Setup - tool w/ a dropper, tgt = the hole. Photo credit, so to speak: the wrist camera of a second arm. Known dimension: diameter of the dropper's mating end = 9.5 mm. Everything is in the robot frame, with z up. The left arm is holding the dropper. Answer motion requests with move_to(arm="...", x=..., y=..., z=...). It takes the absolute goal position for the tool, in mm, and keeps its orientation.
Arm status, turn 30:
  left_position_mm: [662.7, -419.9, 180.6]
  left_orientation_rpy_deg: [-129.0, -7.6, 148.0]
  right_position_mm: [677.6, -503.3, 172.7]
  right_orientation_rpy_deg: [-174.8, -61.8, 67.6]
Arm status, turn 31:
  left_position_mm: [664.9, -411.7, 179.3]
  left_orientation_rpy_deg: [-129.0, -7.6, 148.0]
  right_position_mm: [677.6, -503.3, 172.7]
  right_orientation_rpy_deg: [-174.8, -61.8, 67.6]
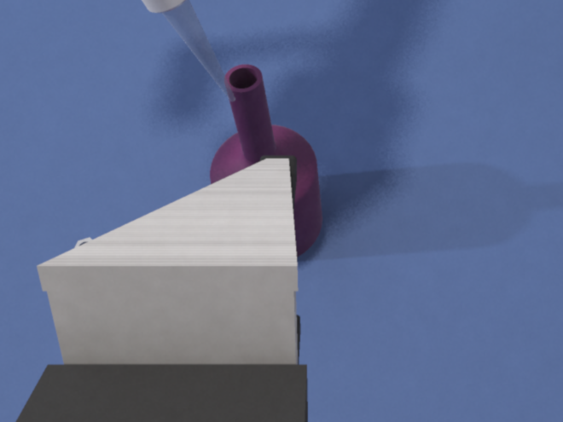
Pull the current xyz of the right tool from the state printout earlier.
[677.6, -503.3, 172.7]

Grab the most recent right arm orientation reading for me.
[-174.8, -61.8, 67.6]

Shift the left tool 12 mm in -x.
move_to(arm="left", x=652.9, y=-411.7, z=179.3)

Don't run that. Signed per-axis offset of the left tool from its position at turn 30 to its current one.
[2.2, 8.2, -1.3]
